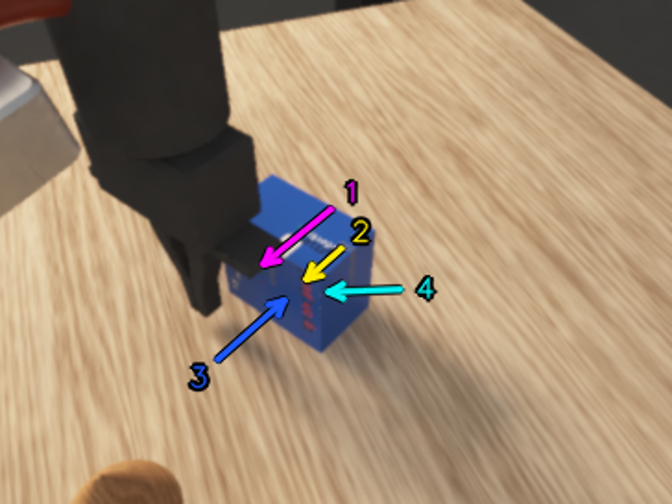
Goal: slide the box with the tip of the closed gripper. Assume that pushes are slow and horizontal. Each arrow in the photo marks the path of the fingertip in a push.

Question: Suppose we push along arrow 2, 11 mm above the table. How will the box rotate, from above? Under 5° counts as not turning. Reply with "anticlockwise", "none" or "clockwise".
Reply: none
